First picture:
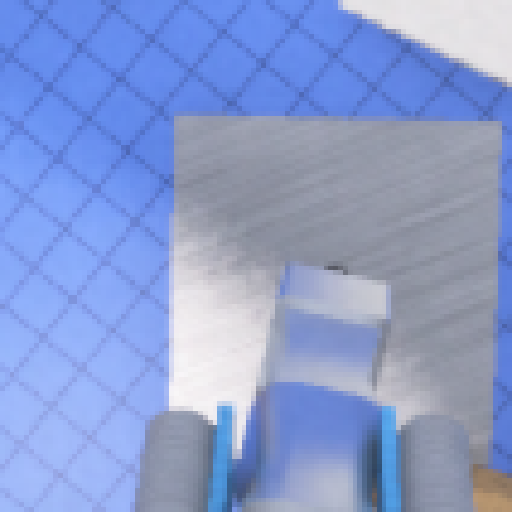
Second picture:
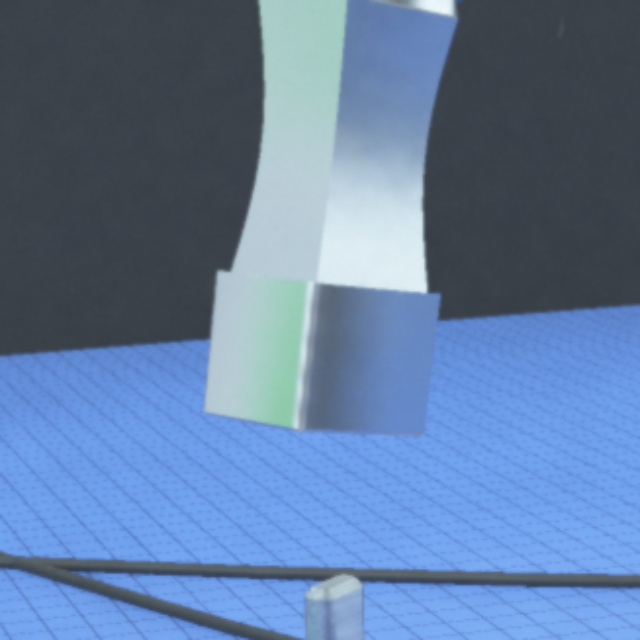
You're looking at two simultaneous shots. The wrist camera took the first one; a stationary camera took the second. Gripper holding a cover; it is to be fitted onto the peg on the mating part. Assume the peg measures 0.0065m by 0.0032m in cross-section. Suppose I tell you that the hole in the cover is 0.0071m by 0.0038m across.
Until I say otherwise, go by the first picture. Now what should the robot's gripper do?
Tilt the cover's rear end 2° right and 11° up in the image, pivoting on its leading end. Twist it 12° counterclockwise, as seen from its rear end. Move the cover 2.1 mm right and 5.6 mm down in the image. Then guide it straight on.
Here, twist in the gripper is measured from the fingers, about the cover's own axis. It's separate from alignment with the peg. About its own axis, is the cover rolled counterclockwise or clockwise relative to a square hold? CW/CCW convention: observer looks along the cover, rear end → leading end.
Clockwise
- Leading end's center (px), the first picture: (323, 337)
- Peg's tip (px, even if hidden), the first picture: (340, 364)
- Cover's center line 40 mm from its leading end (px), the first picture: (308, 479)
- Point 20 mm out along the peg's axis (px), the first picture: (342, 393)
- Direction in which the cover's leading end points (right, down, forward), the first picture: [0.07, -0.27, 0.96]
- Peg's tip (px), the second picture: (333, 581)
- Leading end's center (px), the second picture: (314, 425)
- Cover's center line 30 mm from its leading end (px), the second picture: (352, 65)
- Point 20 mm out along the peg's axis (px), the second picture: (328, 358)
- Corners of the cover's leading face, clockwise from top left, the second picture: (198, 414), (329, 419), (428, 436), (297, 432)
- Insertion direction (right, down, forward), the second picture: [0.03, 0.96, 0.27]
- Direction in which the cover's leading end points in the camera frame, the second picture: [-0.10, 0.98, 0.14]
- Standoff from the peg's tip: 15.4 mm
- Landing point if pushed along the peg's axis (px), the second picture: (318, 600)
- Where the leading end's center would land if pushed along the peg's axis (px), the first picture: (322, 317)
